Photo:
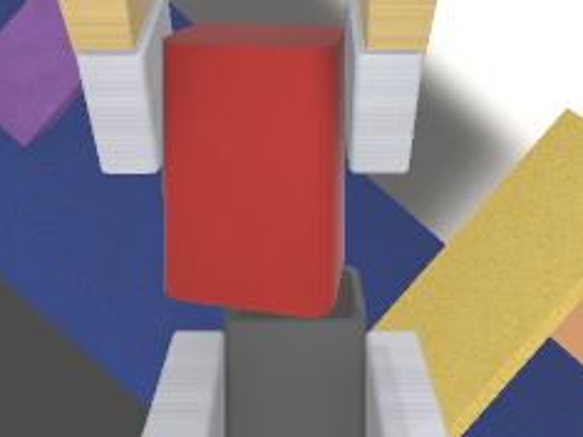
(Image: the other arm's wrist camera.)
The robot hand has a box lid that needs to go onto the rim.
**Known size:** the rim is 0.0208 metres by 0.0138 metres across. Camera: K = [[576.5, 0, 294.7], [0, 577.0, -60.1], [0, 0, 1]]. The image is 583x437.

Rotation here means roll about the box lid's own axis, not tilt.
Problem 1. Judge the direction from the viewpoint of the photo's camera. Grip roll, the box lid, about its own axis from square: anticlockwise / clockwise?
clockwise

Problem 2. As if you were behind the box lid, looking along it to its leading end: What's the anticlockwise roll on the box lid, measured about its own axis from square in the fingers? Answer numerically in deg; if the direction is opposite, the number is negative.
-11

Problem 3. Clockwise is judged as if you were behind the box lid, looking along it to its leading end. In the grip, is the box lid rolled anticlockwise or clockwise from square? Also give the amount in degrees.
11° clockwise
